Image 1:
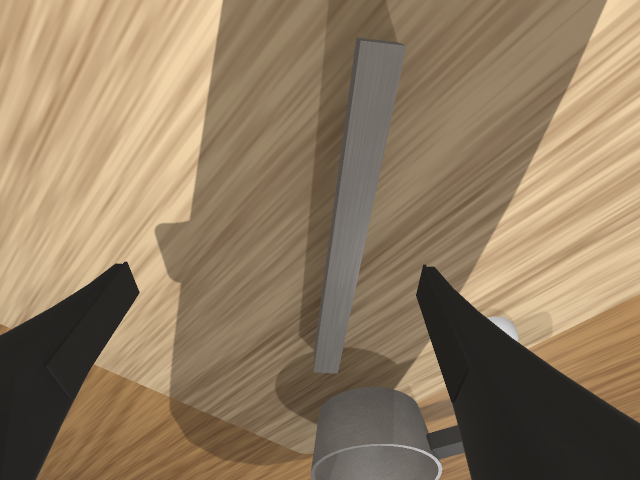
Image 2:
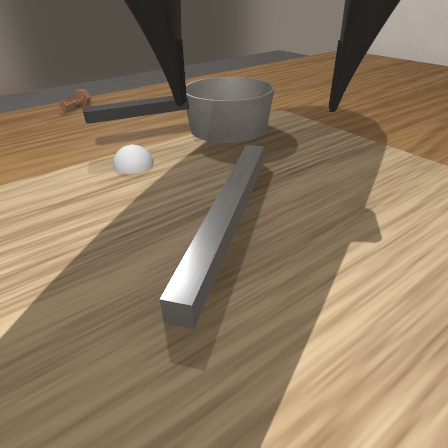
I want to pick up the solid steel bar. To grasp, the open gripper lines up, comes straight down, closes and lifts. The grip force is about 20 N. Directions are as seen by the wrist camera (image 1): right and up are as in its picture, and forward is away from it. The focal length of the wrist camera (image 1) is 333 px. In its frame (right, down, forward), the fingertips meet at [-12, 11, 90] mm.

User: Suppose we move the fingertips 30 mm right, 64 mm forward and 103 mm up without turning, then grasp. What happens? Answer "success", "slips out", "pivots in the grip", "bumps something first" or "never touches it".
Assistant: pivots in the grip

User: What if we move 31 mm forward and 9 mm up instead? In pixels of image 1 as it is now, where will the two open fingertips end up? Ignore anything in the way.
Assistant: [182, 242] and [393, 244]

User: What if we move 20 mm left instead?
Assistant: [61, 277] and [346, 280]

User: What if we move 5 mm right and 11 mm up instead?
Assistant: [152, 235] and [437, 238]

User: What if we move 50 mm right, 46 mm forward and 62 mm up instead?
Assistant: [319, 111] and [508, 113]

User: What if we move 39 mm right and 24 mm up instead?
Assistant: [277, 190] and [562, 193]

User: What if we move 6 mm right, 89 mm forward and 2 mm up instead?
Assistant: [238, 255] and [381, 257]
